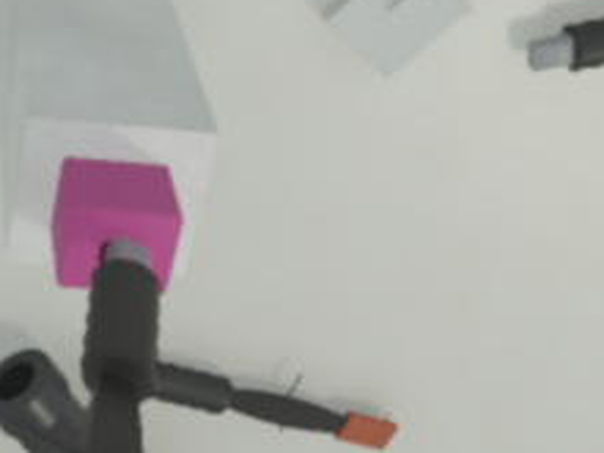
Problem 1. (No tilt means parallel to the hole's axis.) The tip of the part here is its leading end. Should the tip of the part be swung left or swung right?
It should be swung left.
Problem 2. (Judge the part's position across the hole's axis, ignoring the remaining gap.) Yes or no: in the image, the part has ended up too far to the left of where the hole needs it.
No
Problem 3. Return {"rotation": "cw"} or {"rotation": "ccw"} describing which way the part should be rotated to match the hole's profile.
{"rotation": "ccw"}
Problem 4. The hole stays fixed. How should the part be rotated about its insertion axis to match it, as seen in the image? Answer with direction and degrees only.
counterclockwise 23 degrees
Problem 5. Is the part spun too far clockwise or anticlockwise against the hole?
clockwise
